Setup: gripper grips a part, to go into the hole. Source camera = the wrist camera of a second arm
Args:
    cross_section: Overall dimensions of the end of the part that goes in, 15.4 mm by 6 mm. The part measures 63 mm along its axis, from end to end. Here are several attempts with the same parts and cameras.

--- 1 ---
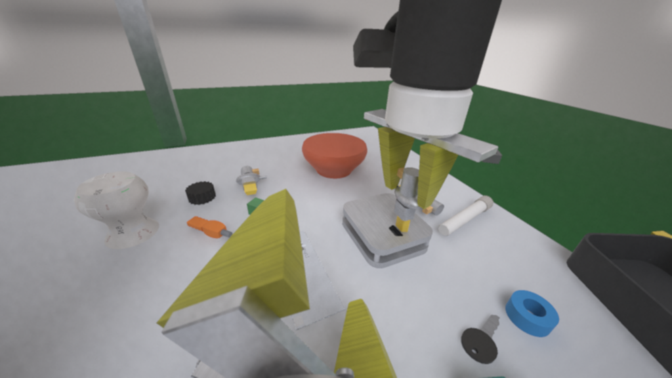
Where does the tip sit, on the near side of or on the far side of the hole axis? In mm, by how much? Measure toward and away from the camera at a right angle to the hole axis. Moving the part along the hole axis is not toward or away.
6.0 mm to the far side

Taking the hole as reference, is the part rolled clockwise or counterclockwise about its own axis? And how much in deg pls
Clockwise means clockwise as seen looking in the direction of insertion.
2 deg clockwise

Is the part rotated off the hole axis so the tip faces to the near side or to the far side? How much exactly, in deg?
0 deg
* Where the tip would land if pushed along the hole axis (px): (400, 228)
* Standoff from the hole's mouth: 0.6 mm

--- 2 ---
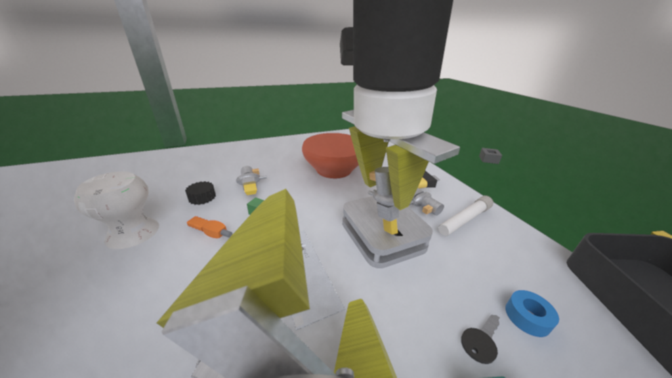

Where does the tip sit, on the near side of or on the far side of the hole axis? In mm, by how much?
4.2 mm to the near side

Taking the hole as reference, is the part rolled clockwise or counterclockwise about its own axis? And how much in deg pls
11 deg counterclockwise

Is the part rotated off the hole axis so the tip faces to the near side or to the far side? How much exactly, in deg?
6 deg to the near side
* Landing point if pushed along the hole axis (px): (389, 232)
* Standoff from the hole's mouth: 1.8 mm

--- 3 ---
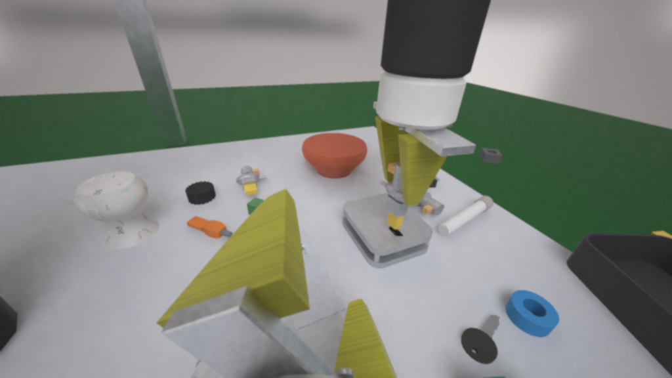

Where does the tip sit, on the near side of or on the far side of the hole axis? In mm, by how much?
2.2 mm to the near side

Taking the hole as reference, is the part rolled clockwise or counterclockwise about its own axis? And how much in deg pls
9 deg counterclockwise

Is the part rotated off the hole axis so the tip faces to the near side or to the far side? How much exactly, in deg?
3 deg to the near side
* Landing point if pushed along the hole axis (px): (391, 231)
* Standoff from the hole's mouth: 8.1 mm
